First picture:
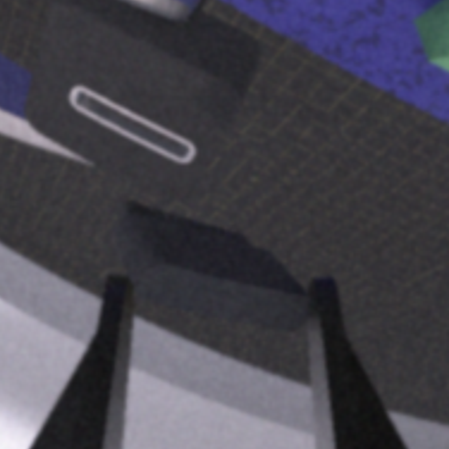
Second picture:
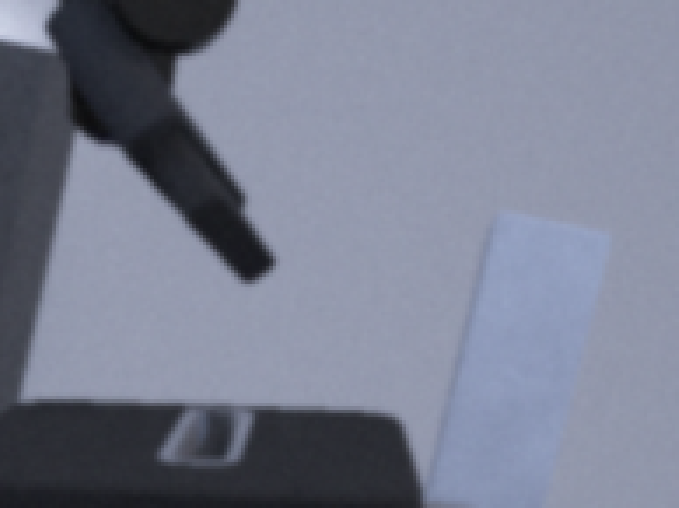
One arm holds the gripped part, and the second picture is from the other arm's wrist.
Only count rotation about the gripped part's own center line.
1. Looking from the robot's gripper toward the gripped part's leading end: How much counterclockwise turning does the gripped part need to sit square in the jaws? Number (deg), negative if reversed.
24.8
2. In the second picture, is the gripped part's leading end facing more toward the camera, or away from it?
Toward
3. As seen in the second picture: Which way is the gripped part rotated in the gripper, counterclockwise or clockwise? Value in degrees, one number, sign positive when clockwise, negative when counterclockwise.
-24.8
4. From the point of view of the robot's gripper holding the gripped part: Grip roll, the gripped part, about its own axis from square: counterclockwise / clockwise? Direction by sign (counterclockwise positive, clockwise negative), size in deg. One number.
-24.8
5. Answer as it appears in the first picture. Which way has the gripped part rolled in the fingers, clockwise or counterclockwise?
Clockwise
